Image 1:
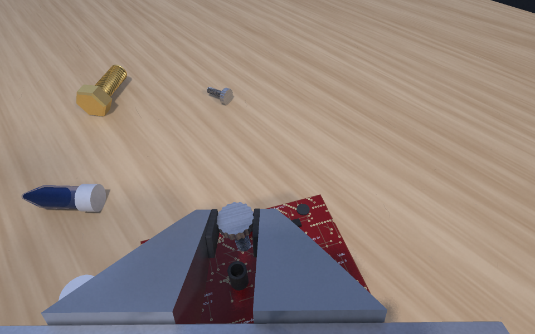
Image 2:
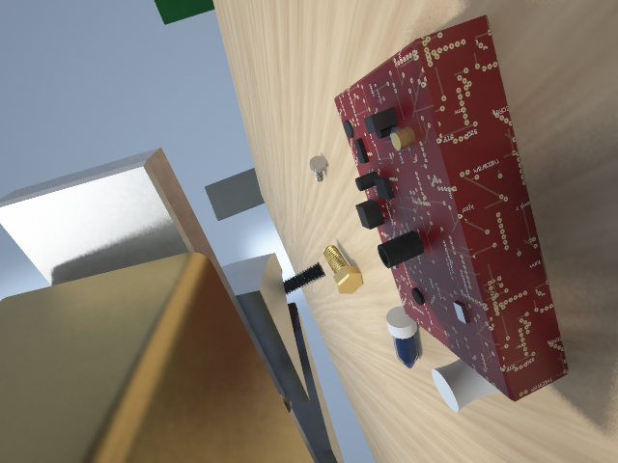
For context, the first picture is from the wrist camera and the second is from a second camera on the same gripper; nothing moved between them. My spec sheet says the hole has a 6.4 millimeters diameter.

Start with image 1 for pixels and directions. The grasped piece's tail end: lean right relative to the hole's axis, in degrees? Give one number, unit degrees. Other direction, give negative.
-4

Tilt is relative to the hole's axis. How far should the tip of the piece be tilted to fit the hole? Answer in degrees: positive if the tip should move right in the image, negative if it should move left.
-4°

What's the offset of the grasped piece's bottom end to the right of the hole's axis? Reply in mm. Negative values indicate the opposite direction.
5.2
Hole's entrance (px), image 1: (237, 270)
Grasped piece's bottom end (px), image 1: (244, 245)
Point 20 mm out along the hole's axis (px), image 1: (232, 250)
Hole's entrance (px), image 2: (383, 256)
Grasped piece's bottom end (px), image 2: (322, 269)
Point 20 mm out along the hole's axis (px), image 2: (333, 278)
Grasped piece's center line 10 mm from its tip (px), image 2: (296, 282)
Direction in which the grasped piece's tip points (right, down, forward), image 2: [0.89, -0.45, 0.10]
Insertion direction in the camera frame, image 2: [0.92, -0.38, 0.13]
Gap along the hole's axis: 22.6 mm
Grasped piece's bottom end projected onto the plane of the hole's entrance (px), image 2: (379, 244)
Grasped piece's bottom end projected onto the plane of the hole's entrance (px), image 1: (247, 268)
